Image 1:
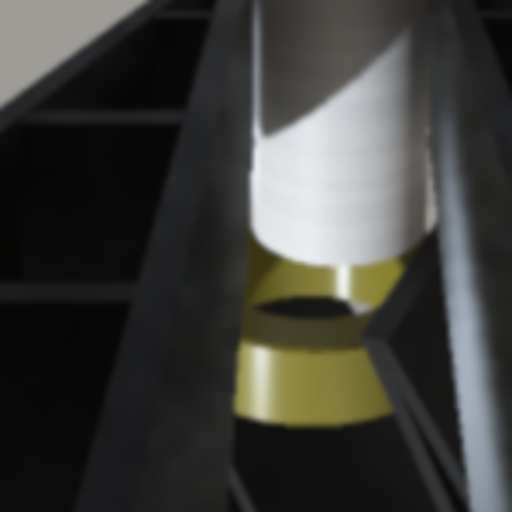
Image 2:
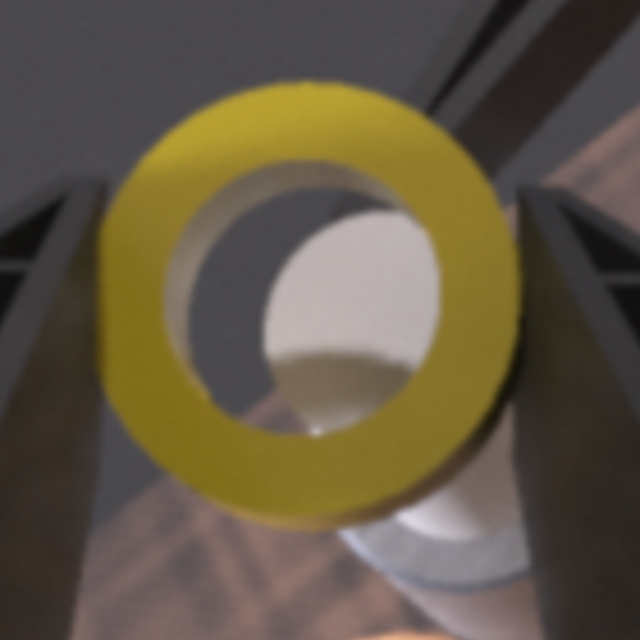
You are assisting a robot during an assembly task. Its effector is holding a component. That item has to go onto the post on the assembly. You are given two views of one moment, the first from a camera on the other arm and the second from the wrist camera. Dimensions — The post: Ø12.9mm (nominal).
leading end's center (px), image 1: (312, 270)
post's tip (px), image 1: (339, 221)
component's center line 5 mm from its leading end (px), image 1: (312, 328)
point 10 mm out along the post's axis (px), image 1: (338, 339)
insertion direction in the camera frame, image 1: [0.01, -0.95, -0.31]
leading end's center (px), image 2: (319, 318)
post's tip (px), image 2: (384, 331)
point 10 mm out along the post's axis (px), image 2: (359, 295)
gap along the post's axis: 5.2 mm
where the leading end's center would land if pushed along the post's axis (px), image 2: (333, 336)
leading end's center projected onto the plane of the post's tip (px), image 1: (312, 208)
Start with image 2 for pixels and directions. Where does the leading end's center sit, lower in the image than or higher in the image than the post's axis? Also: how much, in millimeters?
lower, 0.2 mm
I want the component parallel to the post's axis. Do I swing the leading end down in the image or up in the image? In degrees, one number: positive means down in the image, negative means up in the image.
0
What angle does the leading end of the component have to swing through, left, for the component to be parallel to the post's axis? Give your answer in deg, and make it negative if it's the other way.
0
